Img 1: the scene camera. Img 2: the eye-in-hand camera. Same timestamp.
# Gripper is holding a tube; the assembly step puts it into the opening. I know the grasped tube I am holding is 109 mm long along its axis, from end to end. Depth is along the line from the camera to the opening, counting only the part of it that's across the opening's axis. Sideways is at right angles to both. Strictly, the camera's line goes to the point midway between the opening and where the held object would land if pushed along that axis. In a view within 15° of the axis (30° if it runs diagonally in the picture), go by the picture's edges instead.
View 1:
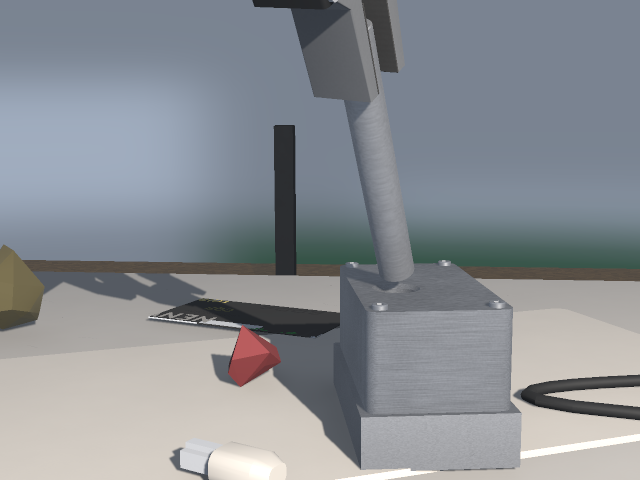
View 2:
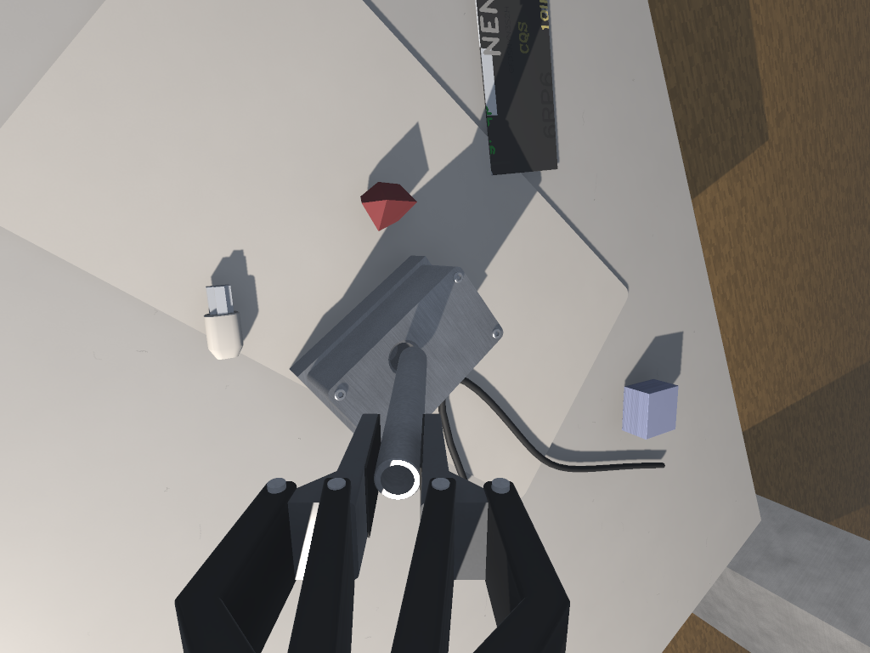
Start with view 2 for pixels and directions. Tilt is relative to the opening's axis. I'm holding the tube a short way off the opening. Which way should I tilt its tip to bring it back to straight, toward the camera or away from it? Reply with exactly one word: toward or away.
toward

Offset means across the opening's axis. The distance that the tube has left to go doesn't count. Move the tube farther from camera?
No

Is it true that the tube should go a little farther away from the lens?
No

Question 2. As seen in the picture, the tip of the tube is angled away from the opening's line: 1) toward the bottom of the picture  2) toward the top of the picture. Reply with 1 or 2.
2

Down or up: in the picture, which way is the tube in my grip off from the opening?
up

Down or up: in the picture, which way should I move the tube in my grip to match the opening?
down
